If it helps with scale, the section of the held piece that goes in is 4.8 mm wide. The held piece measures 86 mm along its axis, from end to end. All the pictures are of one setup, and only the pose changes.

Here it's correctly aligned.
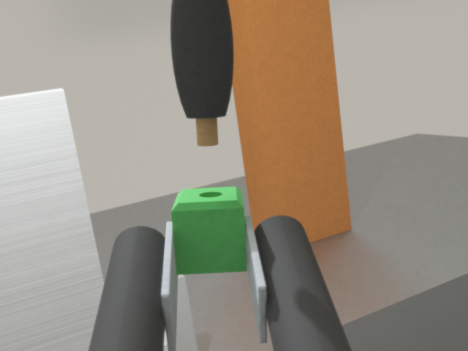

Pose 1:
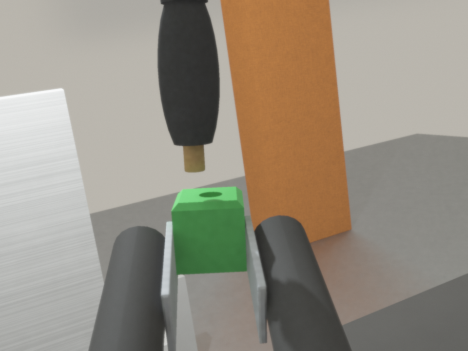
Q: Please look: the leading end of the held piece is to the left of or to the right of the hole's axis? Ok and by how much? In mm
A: 3 mm left
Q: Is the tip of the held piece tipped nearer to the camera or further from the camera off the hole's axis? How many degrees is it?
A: 0 degrees
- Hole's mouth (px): (210, 194)
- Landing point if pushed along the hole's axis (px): (196, 194)

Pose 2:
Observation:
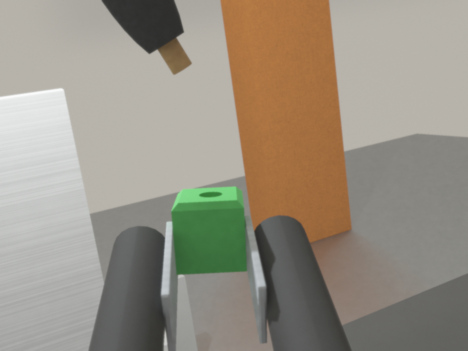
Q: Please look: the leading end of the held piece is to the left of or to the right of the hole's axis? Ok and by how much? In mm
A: 4 mm left
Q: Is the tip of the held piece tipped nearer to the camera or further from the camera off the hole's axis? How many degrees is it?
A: 5 degrees further
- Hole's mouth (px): (210, 194)
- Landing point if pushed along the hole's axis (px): (191, 196)

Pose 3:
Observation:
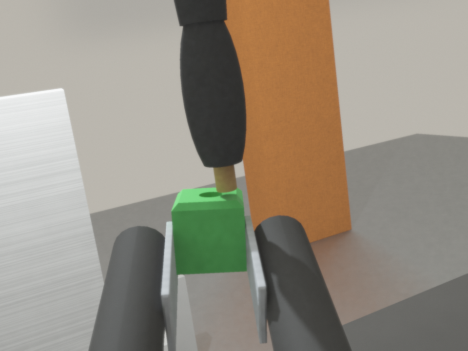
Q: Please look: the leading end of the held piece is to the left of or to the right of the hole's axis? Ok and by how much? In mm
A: 4 mm right
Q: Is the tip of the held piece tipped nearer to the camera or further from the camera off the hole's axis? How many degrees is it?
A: 2 degrees further
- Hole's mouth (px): (210, 194)
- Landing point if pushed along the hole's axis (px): (227, 194)

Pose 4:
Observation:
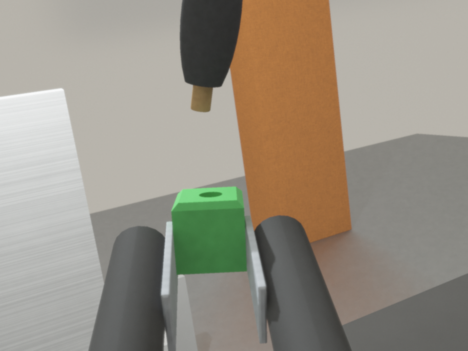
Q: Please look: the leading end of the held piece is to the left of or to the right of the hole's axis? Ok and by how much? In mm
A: 1 mm left
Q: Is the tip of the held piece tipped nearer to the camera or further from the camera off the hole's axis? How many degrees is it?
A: 9 degrees further
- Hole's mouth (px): (210, 194)
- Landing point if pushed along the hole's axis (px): (204, 186)

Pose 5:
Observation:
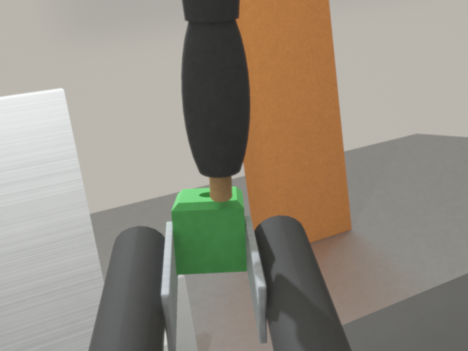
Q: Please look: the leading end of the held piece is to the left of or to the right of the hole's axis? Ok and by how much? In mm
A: 2 mm right
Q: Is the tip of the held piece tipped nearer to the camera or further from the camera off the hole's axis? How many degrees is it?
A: 11 degrees further
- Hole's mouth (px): (210, 194)
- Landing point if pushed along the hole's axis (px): (221, 203)

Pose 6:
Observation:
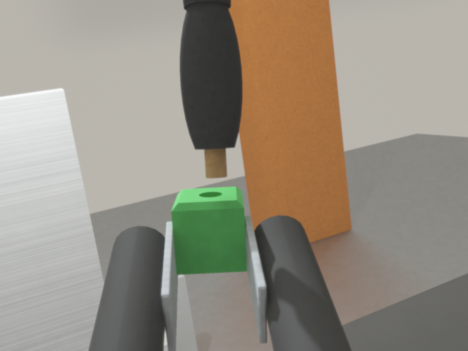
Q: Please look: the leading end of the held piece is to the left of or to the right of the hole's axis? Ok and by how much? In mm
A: 2 mm right
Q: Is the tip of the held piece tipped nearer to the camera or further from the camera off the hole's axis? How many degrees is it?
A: 8 degrees nearer
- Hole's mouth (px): (210, 194)
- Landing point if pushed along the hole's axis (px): (217, 198)

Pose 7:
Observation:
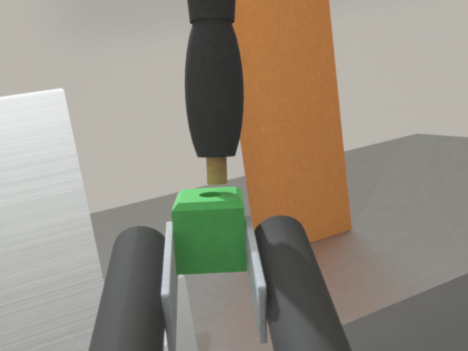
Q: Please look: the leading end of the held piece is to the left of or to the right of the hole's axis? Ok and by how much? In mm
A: 2 mm right
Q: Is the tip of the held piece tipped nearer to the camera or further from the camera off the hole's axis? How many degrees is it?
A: 6 degrees nearer
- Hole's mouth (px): (210, 194)
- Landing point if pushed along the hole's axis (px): (217, 191)
